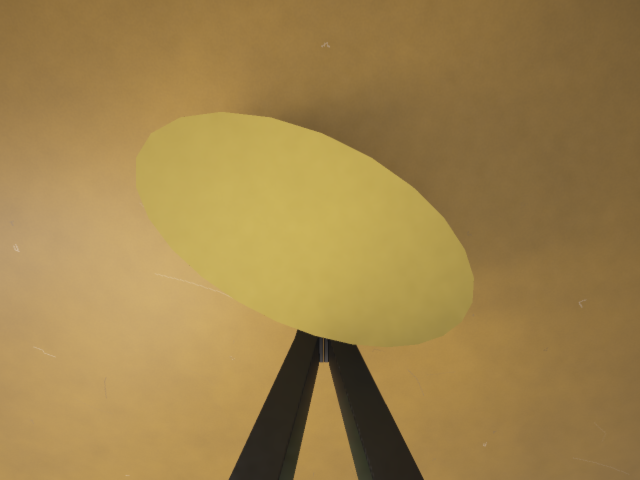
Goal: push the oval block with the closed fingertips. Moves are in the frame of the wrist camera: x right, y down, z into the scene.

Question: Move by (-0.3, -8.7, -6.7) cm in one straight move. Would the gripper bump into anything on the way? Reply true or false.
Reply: true

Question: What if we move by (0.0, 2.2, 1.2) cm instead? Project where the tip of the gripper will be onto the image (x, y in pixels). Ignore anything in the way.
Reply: (323, 357)
